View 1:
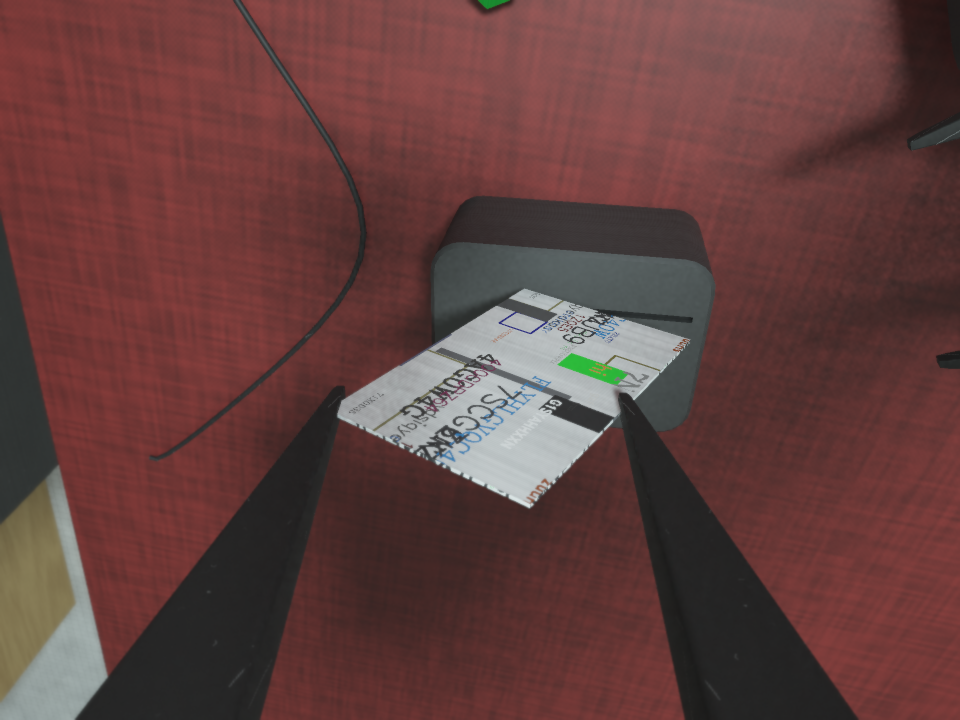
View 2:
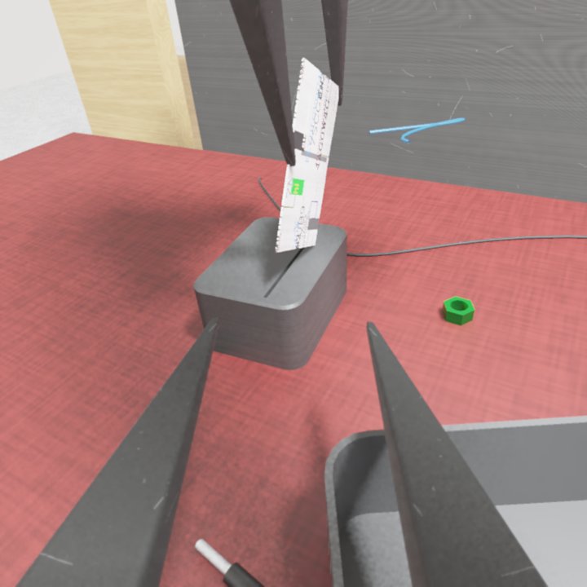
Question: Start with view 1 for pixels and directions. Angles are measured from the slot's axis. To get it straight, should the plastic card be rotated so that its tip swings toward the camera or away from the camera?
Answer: Toward the camera

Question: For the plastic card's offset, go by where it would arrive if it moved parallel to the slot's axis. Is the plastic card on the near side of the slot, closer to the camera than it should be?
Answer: Yes

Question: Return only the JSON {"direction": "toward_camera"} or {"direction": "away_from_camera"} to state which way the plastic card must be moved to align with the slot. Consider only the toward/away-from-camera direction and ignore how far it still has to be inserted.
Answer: {"direction": "away_from_camera"}

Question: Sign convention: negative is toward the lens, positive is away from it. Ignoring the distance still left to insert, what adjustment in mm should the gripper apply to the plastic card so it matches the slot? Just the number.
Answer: 7

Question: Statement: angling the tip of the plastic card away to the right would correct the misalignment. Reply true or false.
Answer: false
